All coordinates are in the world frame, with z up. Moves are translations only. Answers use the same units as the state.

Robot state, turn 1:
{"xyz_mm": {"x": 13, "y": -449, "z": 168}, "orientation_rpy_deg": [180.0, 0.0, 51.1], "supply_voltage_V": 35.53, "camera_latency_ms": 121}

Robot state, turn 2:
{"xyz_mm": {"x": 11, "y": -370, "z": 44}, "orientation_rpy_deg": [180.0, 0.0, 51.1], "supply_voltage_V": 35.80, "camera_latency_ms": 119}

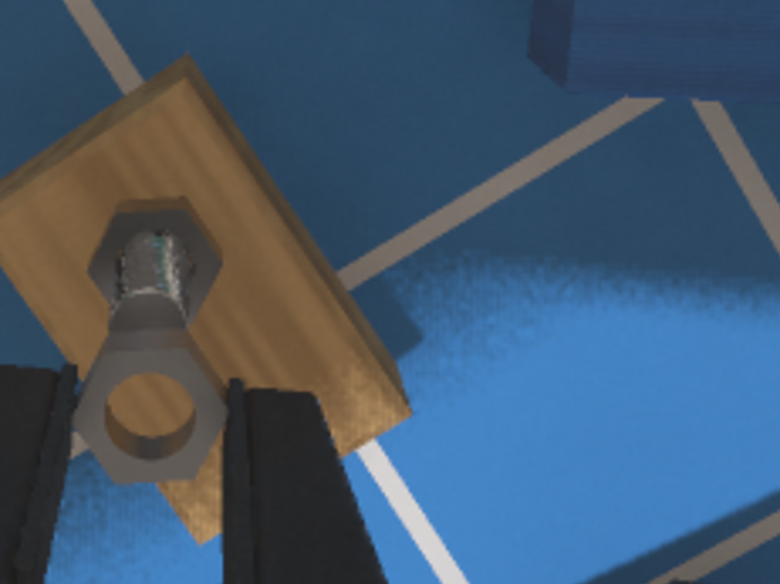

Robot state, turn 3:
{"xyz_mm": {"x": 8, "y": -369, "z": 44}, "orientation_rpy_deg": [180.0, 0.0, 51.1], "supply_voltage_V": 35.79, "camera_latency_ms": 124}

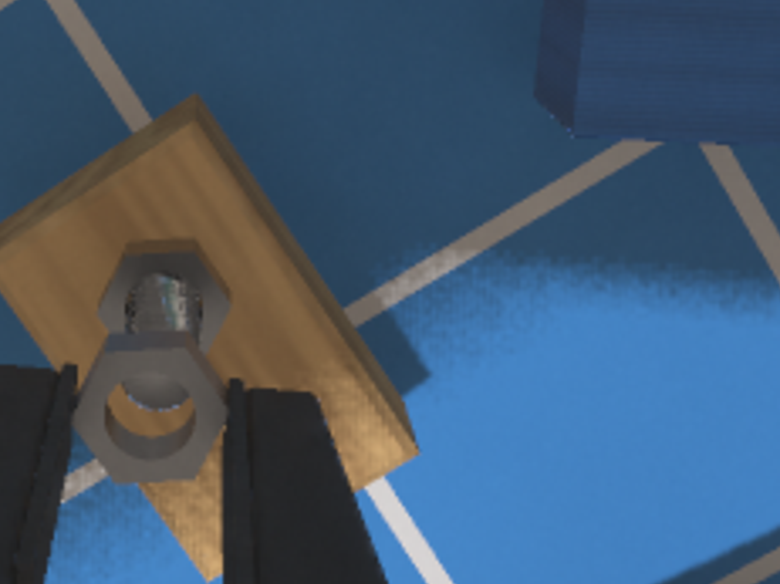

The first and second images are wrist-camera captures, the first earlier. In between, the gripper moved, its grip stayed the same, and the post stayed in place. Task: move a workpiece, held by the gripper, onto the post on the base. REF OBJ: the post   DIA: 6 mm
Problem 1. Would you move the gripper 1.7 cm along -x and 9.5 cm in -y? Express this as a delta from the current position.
{"x": -17, "y": -95, "z": 0}
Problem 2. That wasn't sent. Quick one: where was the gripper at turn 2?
{"x": 11, "y": -370, "z": 44}
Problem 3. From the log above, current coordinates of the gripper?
{"x": 8, "y": -369, "z": 44}
